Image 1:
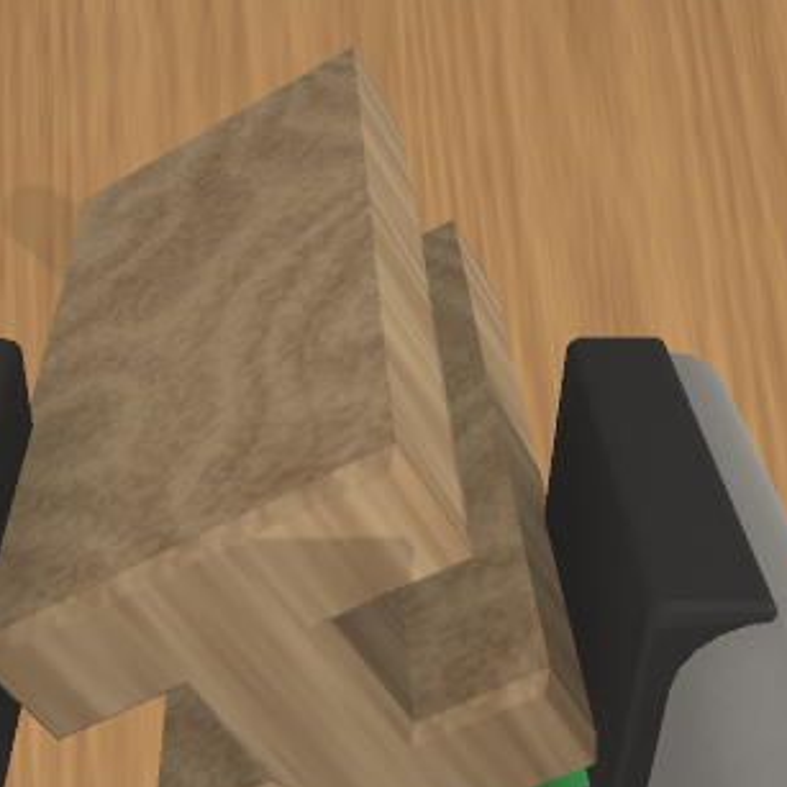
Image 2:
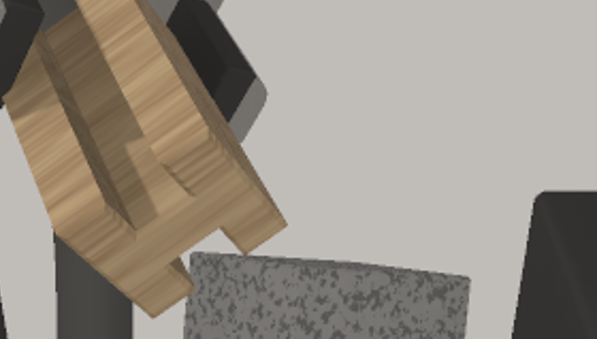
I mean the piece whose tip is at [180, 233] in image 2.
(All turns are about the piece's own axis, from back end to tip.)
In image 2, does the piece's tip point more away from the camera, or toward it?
toward

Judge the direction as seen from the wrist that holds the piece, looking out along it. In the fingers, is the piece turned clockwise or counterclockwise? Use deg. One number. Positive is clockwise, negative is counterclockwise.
-31
